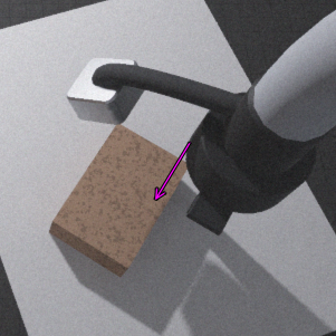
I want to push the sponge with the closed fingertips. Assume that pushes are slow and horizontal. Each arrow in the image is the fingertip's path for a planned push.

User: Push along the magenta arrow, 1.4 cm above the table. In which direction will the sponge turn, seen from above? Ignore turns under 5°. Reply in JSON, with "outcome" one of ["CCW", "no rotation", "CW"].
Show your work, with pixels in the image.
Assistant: The push goes from [189, 143] to [156, 198].
In the image, it goes mostly down.
The center of mass is at [119, 198].
The push's line passes right of the center of mass.
Pushing down, right of the center of mass, turns it clockwise.
Answer: {"outcome": "CW"}
